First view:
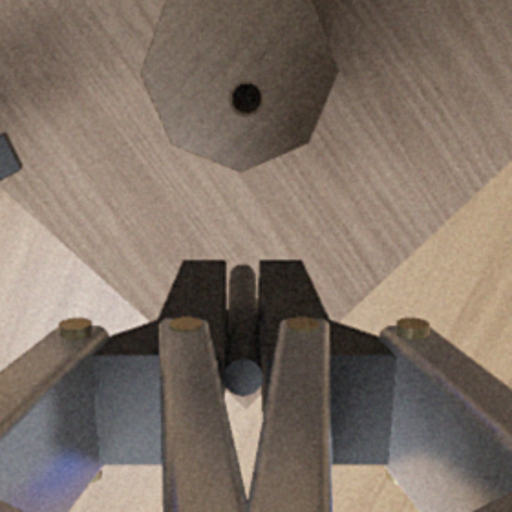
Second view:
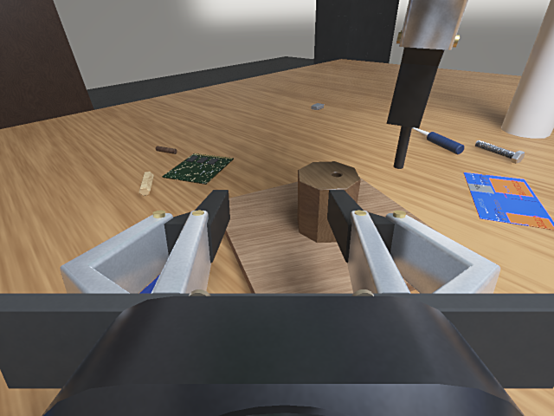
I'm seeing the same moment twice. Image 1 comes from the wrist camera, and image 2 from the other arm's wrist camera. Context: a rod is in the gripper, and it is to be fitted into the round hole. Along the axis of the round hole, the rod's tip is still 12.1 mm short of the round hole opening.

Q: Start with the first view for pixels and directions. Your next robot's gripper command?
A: Shift the rod 0.7 mm to the right and 37.8 mm toward the top of the picture. Then slide it straight in.
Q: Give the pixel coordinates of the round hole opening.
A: (246, 98)
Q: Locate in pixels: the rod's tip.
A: (242, 276)
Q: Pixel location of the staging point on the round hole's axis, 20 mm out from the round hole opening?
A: (246, 103)
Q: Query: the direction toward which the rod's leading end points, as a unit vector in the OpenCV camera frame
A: [0.01, -0.29, 0.96]
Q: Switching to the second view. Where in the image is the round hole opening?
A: (336, 174)
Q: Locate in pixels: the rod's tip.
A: (398, 166)
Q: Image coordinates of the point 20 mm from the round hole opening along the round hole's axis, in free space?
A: (339, 146)
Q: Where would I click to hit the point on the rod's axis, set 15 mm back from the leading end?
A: (403, 143)
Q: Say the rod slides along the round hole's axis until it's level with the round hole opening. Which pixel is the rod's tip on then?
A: (394, 183)
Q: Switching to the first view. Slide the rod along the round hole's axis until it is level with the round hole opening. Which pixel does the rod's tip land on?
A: (243, 263)
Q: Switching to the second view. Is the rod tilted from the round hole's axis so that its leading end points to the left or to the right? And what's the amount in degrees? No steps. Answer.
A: 0.7 degrees right
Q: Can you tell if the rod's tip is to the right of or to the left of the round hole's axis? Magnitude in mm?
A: 37.6 mm right
